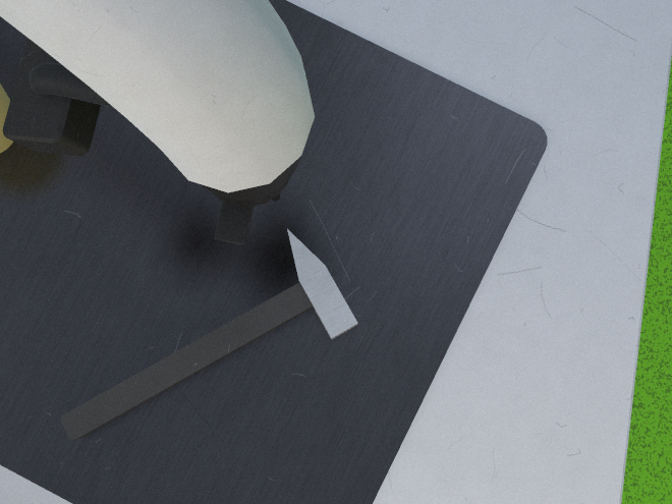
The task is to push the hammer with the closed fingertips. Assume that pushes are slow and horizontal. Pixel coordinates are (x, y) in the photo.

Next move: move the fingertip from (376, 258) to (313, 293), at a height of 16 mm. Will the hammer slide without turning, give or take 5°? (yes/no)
yes
